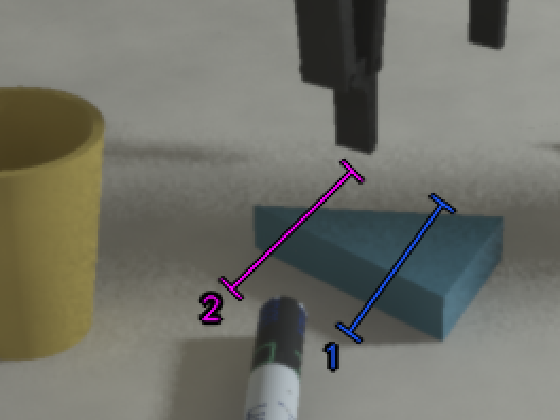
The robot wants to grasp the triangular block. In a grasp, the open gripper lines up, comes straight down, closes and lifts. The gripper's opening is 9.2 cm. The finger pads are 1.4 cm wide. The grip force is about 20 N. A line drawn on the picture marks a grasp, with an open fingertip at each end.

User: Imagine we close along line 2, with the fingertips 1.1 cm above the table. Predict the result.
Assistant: It's held firmly, and lifts cleanly.
